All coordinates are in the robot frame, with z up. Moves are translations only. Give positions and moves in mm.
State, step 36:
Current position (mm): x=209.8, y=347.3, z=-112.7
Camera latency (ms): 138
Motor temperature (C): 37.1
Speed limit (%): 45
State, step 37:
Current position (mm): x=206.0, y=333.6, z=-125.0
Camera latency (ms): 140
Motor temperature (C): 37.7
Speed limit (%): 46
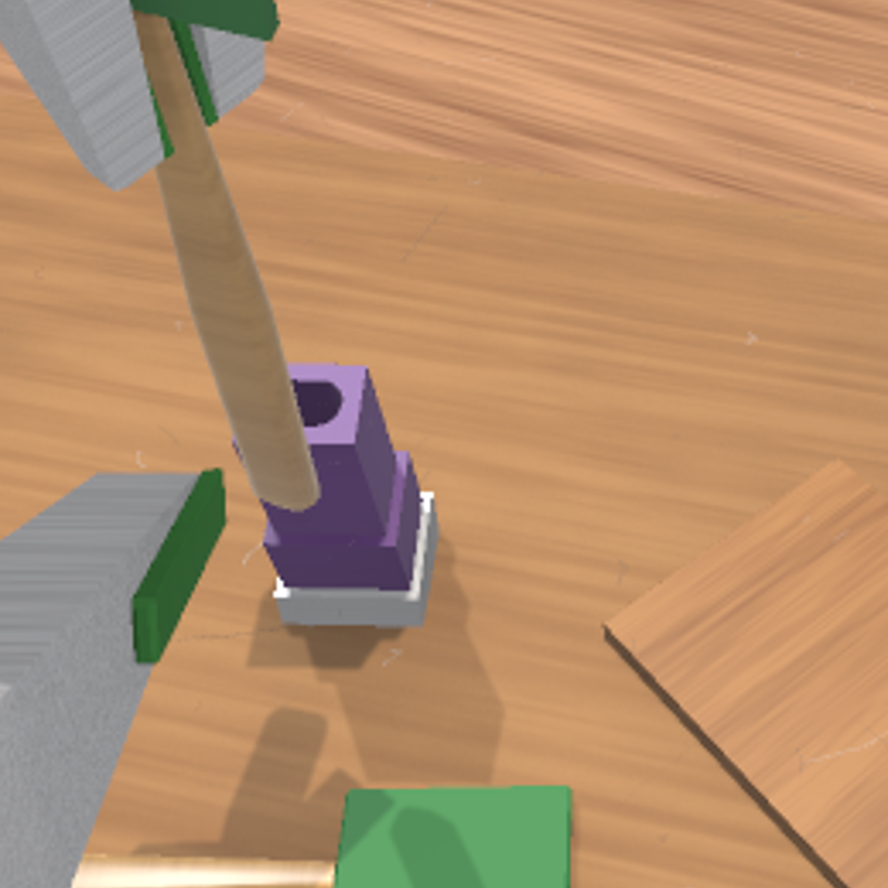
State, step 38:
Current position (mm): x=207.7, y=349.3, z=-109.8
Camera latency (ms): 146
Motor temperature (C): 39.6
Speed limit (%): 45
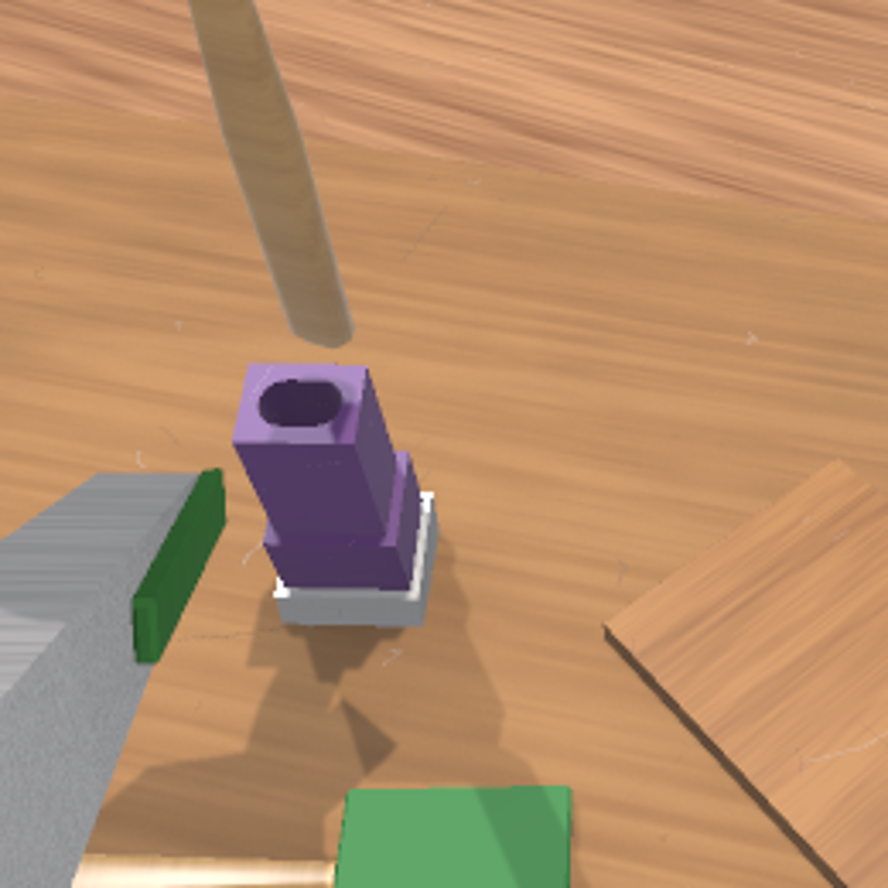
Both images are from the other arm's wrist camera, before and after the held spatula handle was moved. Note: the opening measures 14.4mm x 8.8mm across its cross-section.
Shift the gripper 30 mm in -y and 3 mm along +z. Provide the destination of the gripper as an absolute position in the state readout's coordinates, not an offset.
x=207.7, y=319.3, z=-106.8
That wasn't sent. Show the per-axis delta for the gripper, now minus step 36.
x=-2.1, y=2.0, z=2.9
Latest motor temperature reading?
39.6 C
